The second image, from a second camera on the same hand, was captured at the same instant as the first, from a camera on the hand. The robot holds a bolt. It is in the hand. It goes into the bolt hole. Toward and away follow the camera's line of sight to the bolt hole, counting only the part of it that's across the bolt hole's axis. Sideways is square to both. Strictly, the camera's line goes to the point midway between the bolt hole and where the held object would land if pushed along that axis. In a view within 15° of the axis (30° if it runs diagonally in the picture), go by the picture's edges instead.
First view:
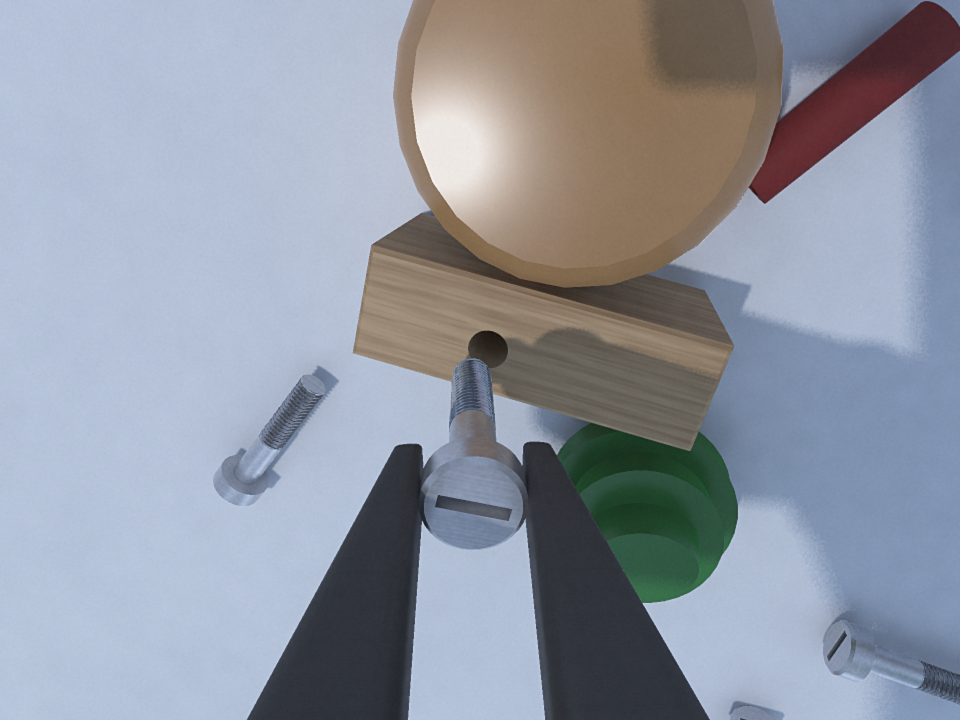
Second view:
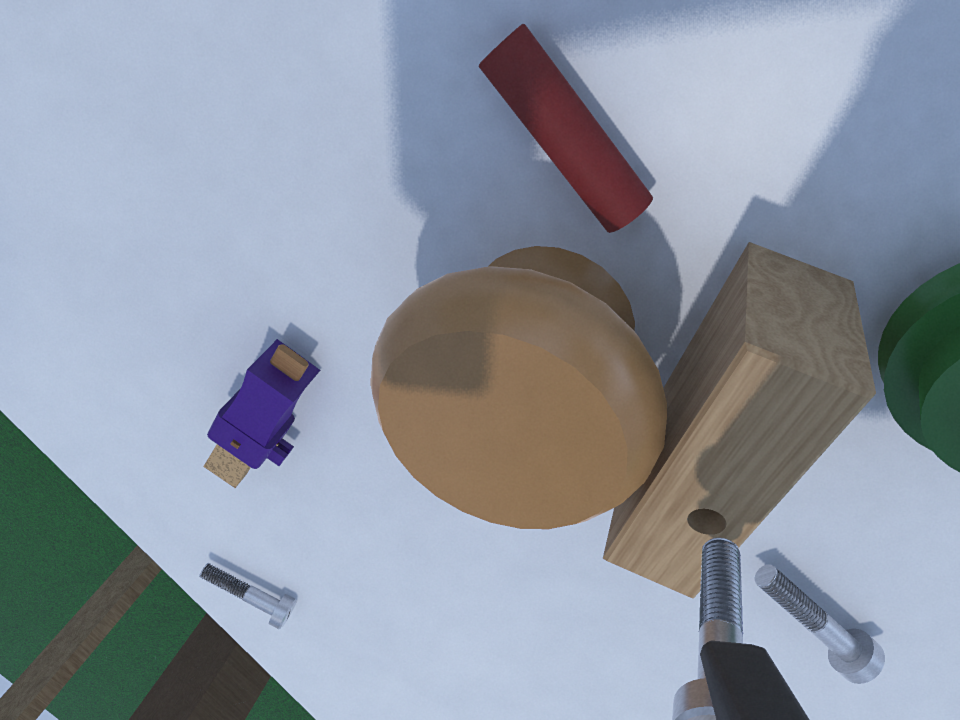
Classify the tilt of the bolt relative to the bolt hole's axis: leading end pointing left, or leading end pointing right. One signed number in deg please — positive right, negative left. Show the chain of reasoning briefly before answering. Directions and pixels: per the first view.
Leading end at x=471, y=375
30 mm back along its center line: x=472, y=448
If it were straight, that would be at x=438, y=446
The difference has a component of 32.2 px right
At about 6.27 px/mm, that's 32.2 / 6.27 = 5.1 mm
Its tail end leans asin(5.1 / 30) = 10° that way, so its leading end points left
Final answer: -10

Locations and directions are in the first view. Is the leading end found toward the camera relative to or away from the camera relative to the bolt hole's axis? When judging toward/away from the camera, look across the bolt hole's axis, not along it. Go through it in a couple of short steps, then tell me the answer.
The first view: leading end at x=471, y=375, bolt hole at x=487, y=349
The second view: leading end at x=721, y=551, bolt hole at x=706, y=521
Let g be the gap along the axis, d the offset away from the first view's camera, and s the offset to the right in the first view
s ≈ -0.8 mm
In the first view it looks 6.1 mm out along the axis: 0.38 g + 0.93 d + 0.01 s = 6.1
In the second view it looks 5.7 mm out along the axis: 0.75 g + 0.35 d - 0.57 s = 5.7
Solving: g = 4.9 mm, d = 4.6 mm
Final answer: away

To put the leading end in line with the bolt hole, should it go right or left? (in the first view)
right
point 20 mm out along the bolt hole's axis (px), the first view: x=470, y=388
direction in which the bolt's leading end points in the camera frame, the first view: [-0.02, -0.37, 0.93]
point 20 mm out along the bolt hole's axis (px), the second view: x=700, y=597
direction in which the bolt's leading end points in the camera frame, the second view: [0.31, -0.42, 0.85]
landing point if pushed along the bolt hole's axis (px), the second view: x=722, y=533
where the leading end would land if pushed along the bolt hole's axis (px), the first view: x=475, y=366

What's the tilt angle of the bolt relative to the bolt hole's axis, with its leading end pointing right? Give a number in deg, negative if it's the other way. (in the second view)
-2

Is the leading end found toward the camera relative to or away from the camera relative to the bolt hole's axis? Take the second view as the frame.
away

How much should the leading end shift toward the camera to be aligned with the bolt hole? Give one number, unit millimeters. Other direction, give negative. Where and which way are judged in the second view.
3.1
